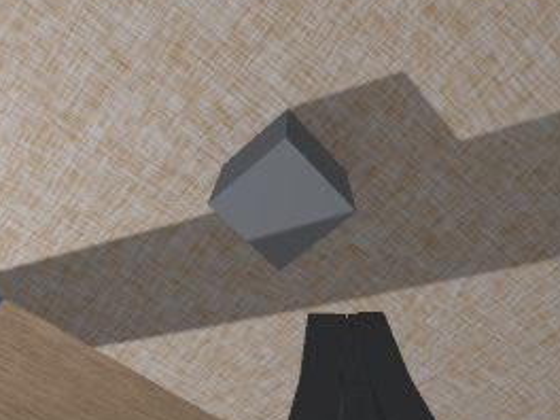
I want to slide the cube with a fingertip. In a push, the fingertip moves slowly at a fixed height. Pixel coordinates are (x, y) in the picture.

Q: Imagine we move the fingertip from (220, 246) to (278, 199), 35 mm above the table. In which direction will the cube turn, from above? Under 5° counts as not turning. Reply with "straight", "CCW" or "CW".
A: straight
